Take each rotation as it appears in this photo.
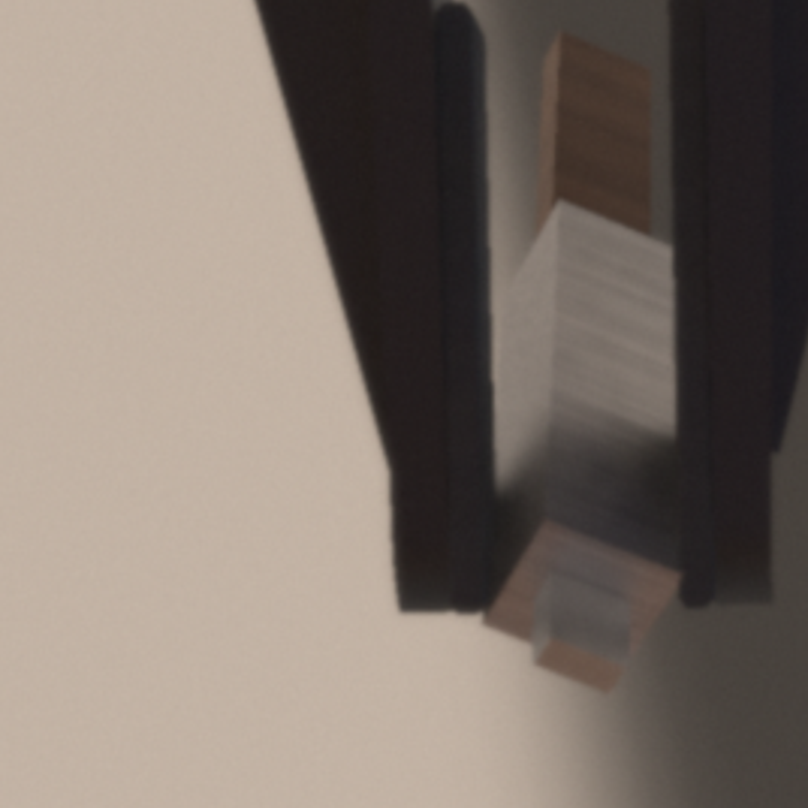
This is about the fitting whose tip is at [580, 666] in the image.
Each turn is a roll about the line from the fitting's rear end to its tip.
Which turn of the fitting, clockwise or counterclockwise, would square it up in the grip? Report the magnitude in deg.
counterclockwise, 29.1°
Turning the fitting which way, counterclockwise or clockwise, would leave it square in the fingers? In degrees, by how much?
counterclockwise, 29.1°
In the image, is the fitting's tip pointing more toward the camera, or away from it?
toward
